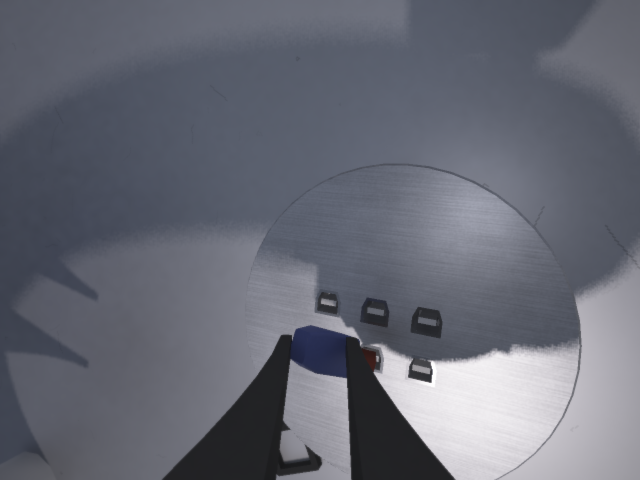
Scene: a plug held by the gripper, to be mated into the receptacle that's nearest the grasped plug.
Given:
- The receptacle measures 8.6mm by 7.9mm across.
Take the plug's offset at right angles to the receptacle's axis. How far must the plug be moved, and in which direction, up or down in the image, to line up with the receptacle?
3.6 mm down

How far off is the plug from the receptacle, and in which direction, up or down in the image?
3.6 mm up

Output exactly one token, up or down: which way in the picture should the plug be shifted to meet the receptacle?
down

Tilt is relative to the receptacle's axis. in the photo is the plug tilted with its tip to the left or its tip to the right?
right

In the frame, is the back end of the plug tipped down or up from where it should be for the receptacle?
up

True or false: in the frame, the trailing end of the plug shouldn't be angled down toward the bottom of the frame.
False

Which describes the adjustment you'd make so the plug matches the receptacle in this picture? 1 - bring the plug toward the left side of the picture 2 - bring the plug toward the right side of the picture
1
